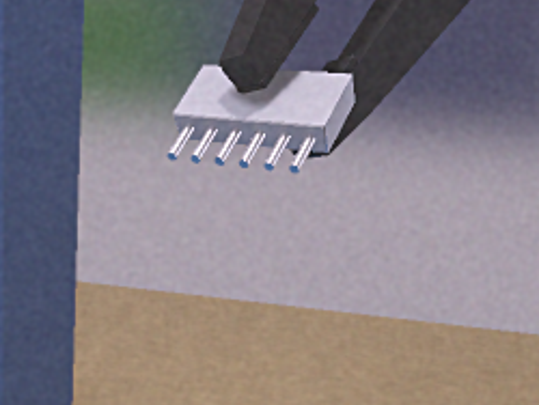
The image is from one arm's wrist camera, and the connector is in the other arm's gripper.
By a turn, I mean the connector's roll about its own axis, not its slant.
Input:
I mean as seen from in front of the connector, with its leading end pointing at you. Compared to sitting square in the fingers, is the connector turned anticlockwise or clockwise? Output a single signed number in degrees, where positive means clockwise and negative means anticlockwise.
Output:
+29
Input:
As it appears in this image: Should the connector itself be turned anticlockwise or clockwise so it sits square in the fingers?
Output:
anticlockwise
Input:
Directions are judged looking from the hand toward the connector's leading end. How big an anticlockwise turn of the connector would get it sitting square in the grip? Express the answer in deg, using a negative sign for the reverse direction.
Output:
-29
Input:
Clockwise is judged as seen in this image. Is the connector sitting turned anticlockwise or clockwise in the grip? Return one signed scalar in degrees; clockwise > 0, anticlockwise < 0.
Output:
+29
